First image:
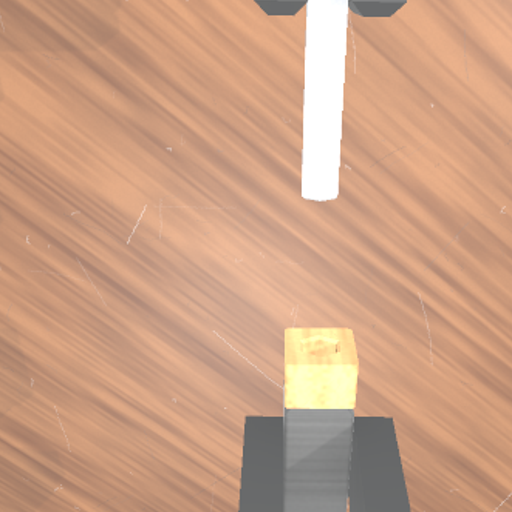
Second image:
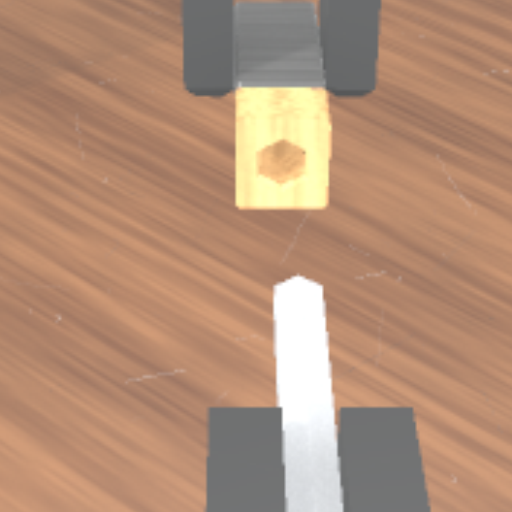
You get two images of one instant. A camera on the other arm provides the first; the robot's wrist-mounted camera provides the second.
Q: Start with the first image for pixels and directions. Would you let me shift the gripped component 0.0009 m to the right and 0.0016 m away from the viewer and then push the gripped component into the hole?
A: Not yet. That move goes the wrong way. Shift the gripped component 0.0009 m to the right and 0.0016 m toward the viewer. Then slide it straight in.
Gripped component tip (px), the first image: (319, 196)
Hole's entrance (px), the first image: (320, 345)
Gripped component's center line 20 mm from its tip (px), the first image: (326, 20)
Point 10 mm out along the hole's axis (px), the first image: (322, 282)
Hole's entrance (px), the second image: (282, 165)
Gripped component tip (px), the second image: (297, 295)
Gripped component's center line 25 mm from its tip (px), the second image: (310, 484)
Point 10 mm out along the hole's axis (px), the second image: (285, 215)
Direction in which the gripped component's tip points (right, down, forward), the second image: [-0.02, -0.61, 0.79]
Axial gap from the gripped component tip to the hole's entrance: 0.0213 m
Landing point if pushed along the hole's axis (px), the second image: (289, 178)
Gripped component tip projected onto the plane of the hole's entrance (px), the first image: (313, 340)
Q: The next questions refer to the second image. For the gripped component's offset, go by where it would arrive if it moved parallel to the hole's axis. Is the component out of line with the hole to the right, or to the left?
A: right
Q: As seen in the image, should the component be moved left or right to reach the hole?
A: Left
